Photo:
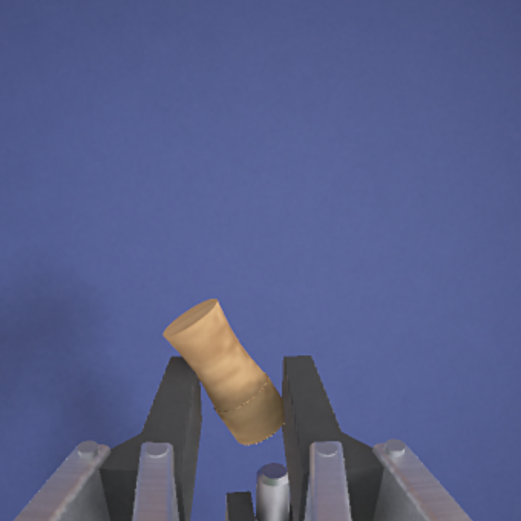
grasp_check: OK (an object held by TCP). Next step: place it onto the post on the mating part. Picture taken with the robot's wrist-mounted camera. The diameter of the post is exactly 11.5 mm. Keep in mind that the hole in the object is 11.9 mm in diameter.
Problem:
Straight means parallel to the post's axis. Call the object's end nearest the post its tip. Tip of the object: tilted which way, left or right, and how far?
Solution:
31° to the right

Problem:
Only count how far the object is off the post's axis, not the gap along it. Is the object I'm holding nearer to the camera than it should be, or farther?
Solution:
It's farther than it should be.

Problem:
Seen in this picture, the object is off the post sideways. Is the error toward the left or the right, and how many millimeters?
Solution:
Toward the left, 4.2 mm

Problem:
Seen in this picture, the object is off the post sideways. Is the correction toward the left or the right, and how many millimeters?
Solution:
Toward the right, 4.2 mm
